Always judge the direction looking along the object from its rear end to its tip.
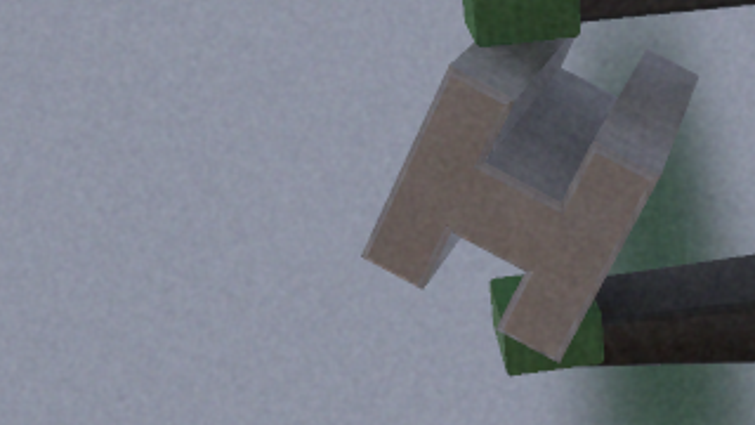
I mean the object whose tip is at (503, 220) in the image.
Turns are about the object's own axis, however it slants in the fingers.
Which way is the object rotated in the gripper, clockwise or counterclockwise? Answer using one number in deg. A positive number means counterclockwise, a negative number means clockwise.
29.9
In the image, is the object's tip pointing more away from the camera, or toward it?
toward
